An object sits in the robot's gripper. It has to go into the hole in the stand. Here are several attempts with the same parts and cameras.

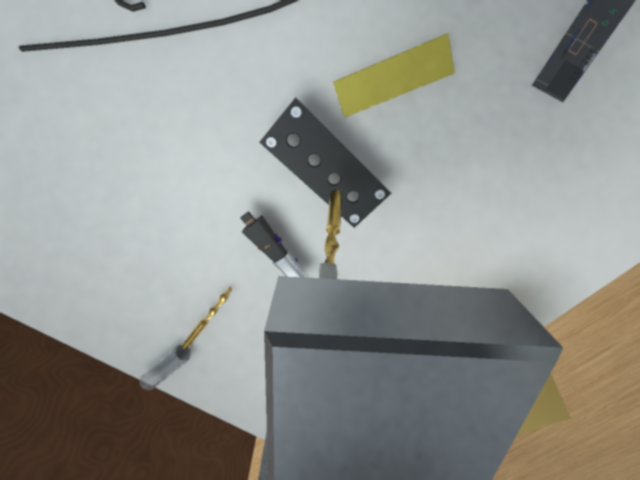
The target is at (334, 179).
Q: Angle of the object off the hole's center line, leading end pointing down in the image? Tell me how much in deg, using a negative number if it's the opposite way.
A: -12.3

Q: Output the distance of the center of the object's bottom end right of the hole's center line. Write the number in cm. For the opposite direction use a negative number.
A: +0.1

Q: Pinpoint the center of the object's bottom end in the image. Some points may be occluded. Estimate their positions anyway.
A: (336, 194)

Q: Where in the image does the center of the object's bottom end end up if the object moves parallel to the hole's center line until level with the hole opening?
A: (335, 185)

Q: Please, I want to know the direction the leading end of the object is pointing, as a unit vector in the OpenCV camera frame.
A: [0.08, -0.61, 0.79]

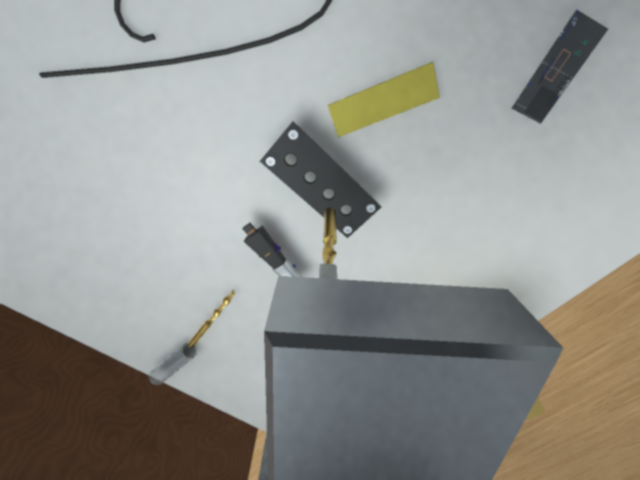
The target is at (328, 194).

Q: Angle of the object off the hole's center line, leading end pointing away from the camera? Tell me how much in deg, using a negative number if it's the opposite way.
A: -2.1

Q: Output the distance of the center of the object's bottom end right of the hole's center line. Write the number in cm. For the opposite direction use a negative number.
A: +0.1

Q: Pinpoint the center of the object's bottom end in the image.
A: (330, 212)

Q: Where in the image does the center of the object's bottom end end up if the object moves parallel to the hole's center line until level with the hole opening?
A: (329, 197)

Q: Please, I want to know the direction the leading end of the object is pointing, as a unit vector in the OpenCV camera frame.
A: [0.03, -0.48, 0.88]

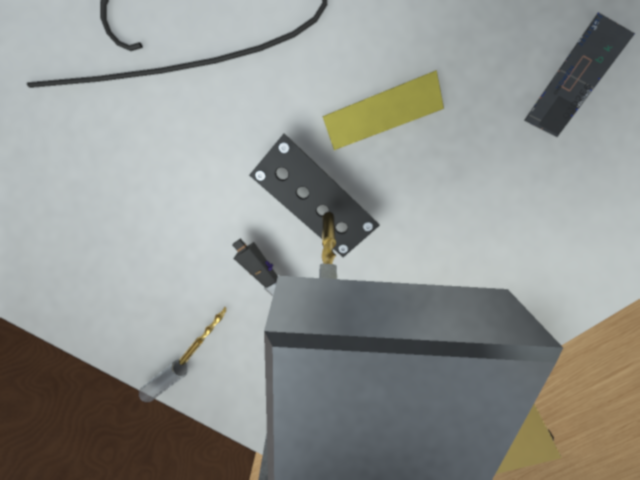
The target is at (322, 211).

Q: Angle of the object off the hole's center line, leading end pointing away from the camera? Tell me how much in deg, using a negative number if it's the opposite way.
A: -0.8

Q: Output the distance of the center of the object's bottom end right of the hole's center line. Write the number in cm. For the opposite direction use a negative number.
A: +0.4

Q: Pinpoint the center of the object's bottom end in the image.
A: (328, 216)

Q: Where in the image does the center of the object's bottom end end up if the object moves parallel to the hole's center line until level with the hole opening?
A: (329, 210)

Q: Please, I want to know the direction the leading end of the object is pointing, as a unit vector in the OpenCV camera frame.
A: [0.02, -0.45, 0.89]

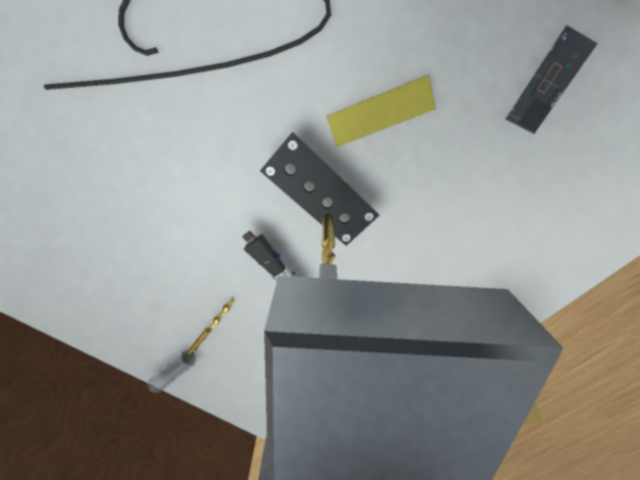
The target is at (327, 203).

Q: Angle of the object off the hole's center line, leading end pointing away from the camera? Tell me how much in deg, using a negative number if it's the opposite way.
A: 0.0

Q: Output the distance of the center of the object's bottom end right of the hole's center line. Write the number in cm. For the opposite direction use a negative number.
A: 0.0

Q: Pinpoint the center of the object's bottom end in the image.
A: (327, 218)

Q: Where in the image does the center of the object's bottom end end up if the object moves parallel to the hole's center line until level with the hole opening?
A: (327, 203)

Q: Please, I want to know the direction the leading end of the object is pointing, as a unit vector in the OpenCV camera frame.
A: [0.02, -0.43, 0.90]

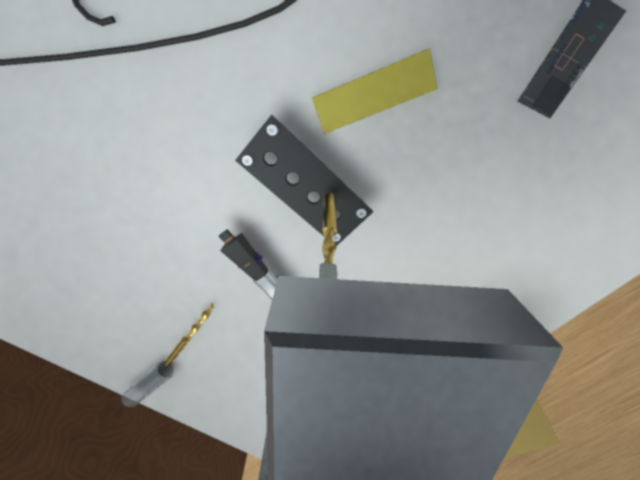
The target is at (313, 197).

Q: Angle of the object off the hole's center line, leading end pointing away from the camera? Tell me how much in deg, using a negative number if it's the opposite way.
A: -10.5

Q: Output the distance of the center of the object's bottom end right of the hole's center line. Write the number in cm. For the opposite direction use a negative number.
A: +0.9

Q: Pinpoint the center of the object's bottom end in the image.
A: (329, 197)

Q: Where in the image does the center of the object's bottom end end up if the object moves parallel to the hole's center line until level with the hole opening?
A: (329, 194)

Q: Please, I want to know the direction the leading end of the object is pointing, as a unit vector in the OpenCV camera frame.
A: [0.03, -0.59, 0.81]
